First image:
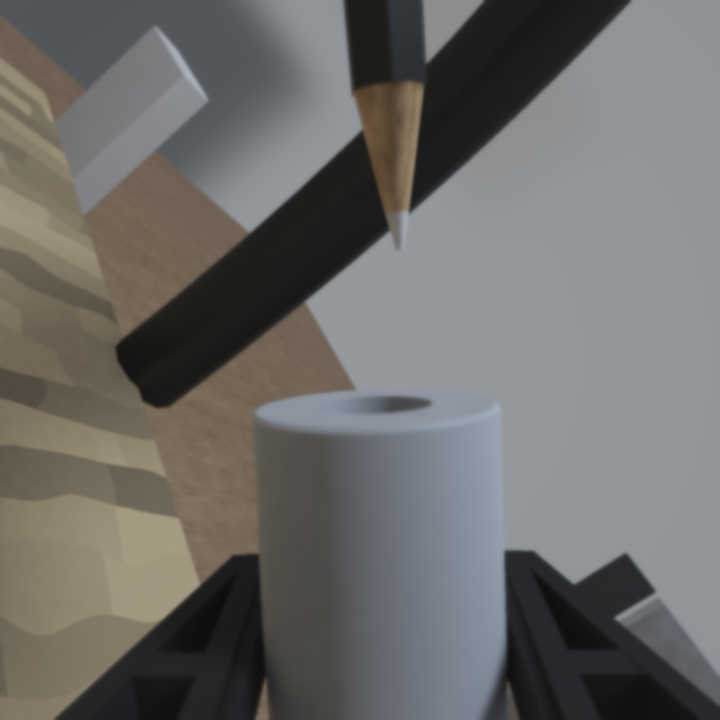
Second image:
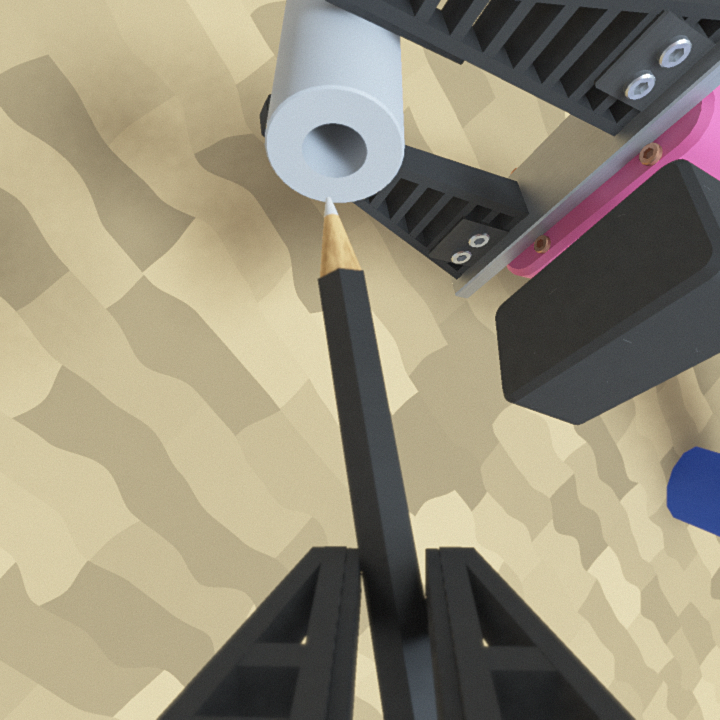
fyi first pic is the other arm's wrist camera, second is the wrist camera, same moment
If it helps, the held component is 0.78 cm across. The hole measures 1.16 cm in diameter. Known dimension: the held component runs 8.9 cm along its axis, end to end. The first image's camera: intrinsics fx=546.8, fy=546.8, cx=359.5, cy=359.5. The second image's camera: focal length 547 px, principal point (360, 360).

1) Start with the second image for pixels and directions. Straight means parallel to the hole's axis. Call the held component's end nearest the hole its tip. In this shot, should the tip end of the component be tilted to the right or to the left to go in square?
It should be tilted to the right.
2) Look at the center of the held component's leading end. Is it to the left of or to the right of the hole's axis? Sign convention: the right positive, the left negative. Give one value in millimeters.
-0.6
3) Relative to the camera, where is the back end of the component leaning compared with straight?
Away from the camera
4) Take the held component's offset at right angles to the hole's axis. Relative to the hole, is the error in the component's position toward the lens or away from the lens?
Toward the lens
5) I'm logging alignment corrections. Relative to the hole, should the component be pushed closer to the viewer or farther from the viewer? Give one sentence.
It should be pushed farther from the viewer.
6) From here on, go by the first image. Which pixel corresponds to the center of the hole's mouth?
(374, 404)
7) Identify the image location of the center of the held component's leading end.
(399, 249)
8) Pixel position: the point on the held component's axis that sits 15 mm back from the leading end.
(388, 89)
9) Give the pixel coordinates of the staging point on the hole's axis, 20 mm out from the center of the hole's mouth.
(366, 203)
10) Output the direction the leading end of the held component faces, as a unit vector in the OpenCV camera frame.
[0.09, 0.95, 0.29]
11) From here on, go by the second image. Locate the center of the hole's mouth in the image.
(334, 151)
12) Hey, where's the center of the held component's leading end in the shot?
(328, 198)
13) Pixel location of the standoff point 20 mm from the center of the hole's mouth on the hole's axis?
(329, 236)
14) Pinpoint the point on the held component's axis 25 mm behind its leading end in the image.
(352, 343)
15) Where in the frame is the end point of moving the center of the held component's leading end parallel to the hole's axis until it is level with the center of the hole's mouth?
(332, 133)
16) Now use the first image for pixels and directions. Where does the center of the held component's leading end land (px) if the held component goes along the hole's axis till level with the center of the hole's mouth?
(404, 400)
